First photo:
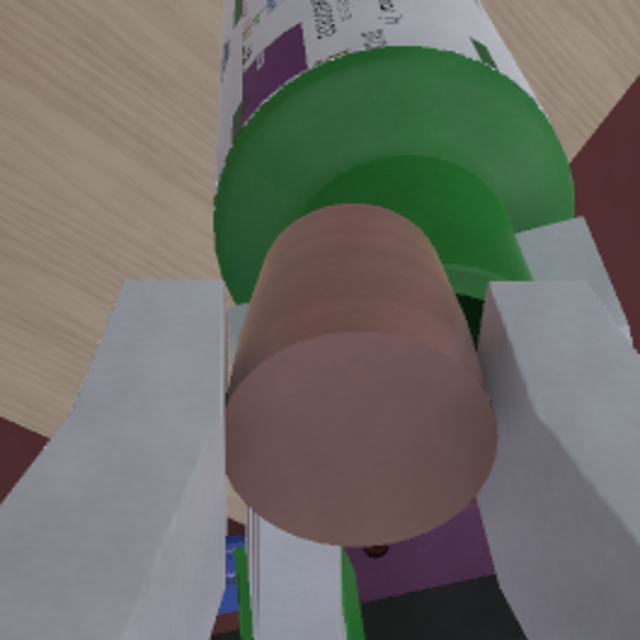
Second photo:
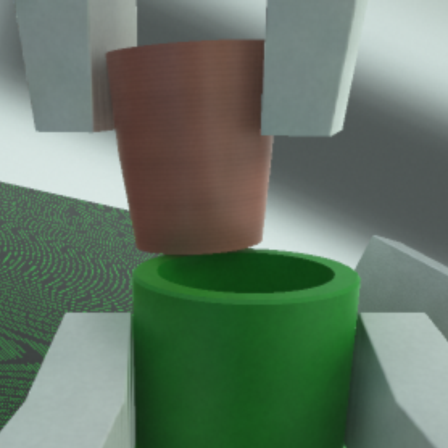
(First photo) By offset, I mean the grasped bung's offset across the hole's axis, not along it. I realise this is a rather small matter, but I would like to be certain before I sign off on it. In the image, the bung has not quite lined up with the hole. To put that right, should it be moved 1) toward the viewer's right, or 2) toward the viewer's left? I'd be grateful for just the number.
1
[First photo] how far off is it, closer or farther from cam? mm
closer, 13 mm
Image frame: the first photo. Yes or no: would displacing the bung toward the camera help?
No
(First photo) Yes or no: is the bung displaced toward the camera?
Yes
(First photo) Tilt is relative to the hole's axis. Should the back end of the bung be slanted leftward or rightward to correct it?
It should be slanted rightward.
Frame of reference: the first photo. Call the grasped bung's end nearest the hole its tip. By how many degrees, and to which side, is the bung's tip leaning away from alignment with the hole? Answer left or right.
3 degrees, right
